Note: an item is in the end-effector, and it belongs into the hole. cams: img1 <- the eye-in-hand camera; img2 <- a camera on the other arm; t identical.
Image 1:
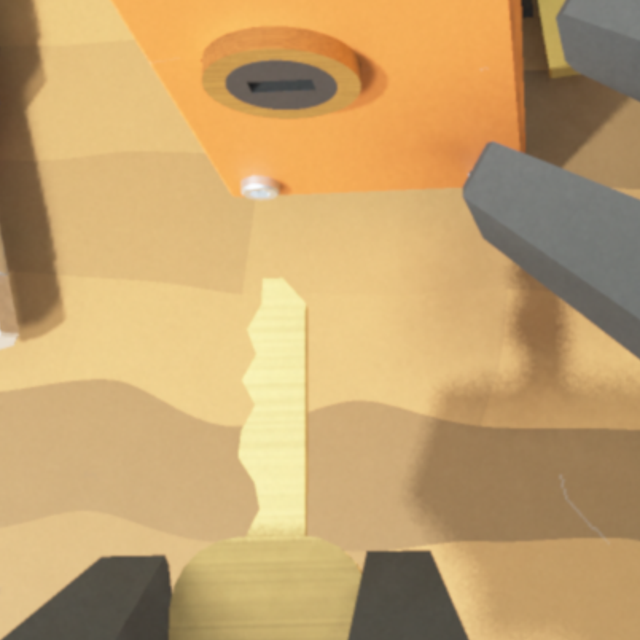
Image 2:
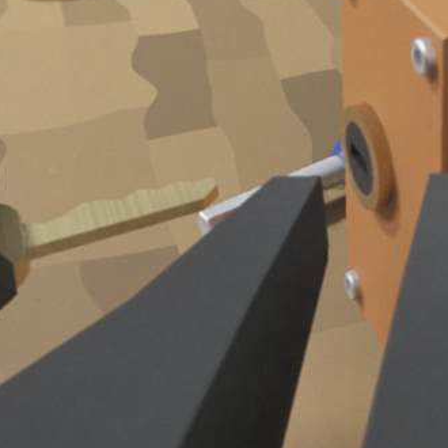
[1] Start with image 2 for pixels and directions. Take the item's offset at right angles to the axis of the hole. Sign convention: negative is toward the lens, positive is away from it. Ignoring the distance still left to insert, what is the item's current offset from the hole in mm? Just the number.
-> -1
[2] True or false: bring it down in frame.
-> True
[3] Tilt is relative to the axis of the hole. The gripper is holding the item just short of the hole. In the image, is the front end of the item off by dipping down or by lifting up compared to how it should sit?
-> up
